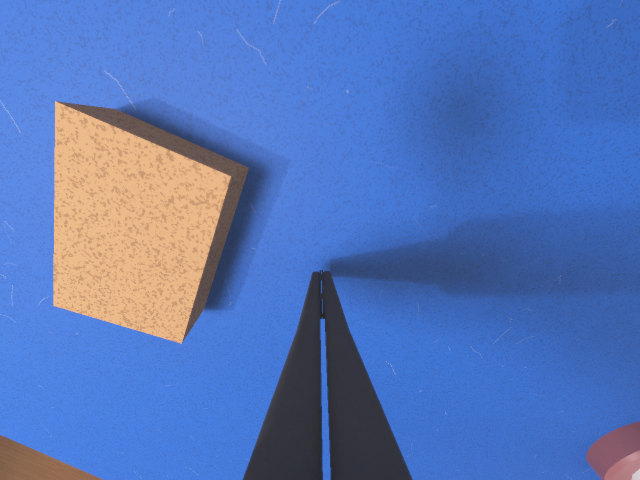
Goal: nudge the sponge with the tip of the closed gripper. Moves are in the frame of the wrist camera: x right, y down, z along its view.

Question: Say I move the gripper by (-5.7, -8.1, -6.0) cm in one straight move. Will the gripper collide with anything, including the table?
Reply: Yes
